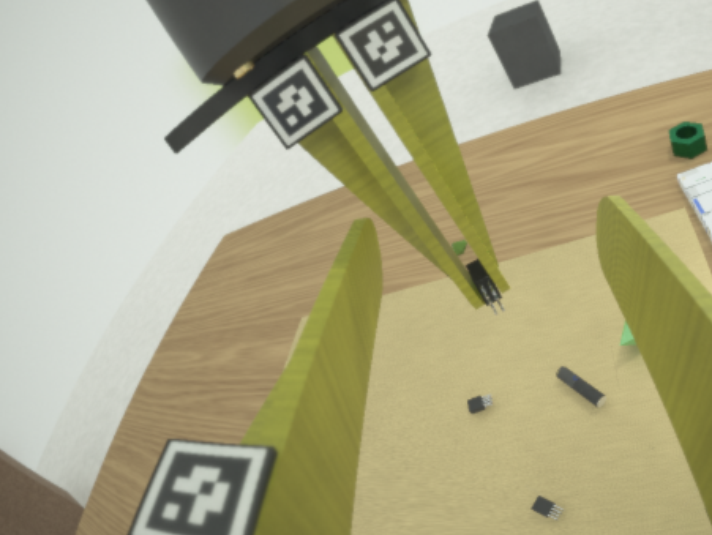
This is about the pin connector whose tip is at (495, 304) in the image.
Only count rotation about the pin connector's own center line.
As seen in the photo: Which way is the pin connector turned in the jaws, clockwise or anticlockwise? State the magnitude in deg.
clockwise, 4 degrees

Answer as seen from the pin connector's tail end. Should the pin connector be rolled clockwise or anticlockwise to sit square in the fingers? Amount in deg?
clockwise, 4 degrees

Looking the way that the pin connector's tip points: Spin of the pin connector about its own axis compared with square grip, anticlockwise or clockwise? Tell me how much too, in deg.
anticlockwise, 4 degrees
